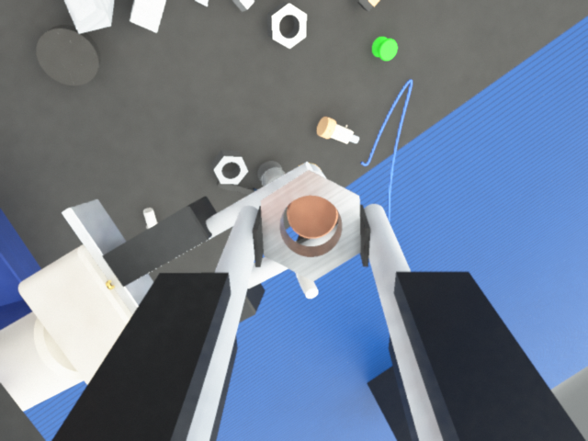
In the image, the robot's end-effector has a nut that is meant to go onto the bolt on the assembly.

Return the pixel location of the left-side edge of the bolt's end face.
(288, 214)
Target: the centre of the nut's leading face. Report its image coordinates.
(310, 219)
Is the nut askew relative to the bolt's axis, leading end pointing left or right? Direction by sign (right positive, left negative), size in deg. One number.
1
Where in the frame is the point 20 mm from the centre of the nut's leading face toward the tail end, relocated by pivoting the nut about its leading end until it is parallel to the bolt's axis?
(311, 229)
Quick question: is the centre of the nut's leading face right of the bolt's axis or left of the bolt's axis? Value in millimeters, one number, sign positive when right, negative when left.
-0.8
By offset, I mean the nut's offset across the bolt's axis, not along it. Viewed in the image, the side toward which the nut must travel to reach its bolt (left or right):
Right
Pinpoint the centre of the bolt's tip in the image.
(312, 214)
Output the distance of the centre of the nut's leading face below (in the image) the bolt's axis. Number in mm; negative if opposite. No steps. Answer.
1.7
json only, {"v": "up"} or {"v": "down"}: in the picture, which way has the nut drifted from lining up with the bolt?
{"v": "down"}
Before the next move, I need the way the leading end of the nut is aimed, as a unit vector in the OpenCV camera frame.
[0.04, -0.13, 0.99]
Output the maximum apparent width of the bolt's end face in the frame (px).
48 px
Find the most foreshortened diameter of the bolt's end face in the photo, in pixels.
47 px
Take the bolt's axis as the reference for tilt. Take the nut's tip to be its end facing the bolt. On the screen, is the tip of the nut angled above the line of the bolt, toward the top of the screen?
No
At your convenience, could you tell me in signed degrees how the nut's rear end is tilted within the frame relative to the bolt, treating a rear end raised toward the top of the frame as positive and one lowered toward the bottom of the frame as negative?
+3°
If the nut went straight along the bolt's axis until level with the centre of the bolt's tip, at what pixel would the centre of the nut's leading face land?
(310, 217)
